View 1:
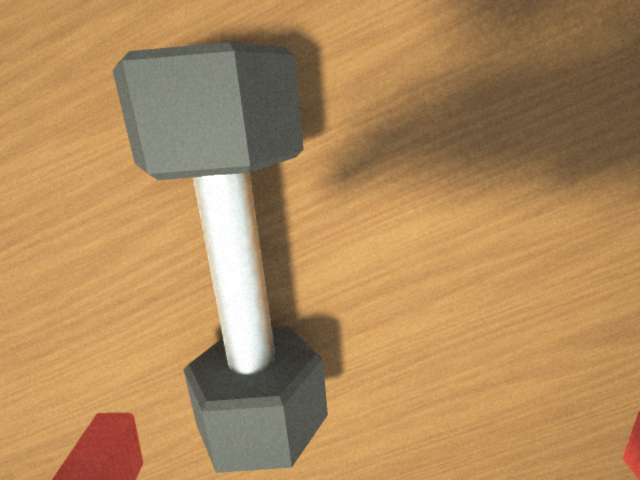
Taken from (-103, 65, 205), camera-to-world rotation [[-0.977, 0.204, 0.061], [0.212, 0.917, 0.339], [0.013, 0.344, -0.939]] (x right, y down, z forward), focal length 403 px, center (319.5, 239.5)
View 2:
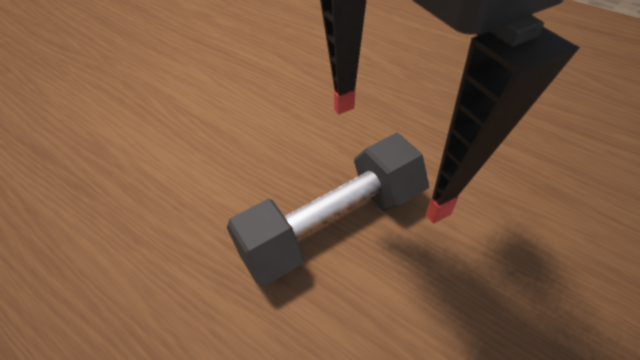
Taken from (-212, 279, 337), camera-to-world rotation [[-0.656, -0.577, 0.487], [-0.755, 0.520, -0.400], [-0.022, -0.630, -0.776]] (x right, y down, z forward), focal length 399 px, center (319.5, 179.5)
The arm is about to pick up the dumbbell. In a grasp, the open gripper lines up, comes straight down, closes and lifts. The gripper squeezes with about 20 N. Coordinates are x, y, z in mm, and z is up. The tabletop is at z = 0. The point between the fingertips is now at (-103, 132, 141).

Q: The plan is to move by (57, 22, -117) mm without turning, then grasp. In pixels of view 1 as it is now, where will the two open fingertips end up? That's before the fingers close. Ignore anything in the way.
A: (142, 302) and (342, 301)

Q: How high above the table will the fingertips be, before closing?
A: 24 mm

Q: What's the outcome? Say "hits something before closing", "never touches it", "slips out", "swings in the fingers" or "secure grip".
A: swings in the fingers

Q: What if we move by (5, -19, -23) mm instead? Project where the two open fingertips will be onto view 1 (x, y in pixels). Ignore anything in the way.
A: (128, 307) and (541, 305)
